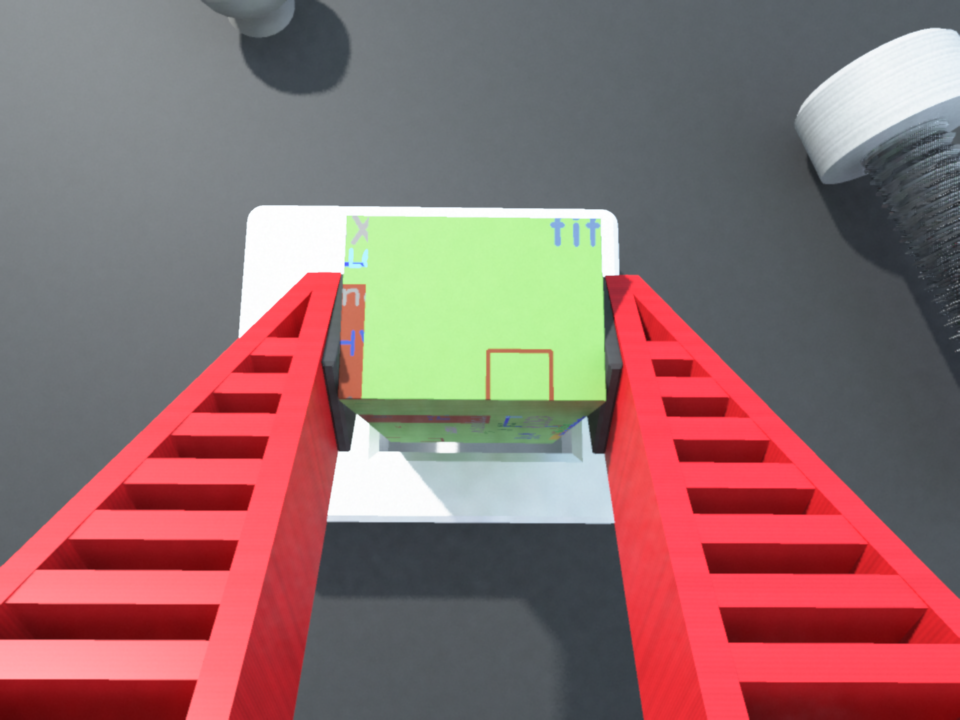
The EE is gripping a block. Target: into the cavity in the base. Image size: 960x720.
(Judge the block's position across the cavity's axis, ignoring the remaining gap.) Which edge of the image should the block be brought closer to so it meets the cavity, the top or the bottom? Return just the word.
top

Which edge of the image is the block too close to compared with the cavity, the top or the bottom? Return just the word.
bottom

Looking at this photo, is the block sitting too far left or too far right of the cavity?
It's sitting too far left.
